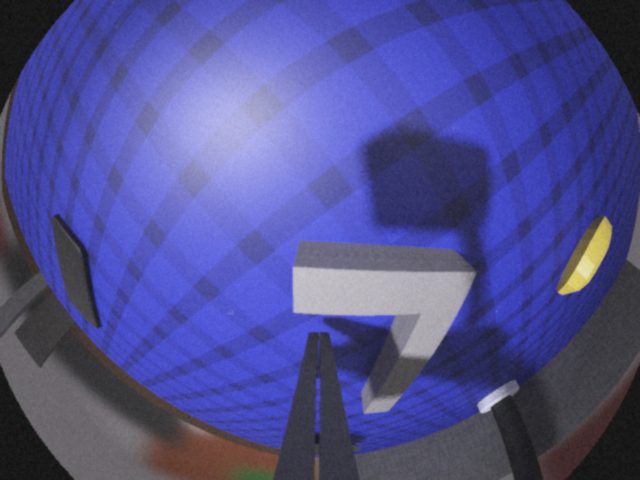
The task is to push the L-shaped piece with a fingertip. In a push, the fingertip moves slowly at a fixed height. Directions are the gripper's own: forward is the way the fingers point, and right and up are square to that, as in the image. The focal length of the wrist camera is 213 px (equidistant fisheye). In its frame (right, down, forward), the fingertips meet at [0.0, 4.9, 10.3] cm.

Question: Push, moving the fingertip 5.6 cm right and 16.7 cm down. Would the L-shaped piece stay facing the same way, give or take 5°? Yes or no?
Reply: Yes
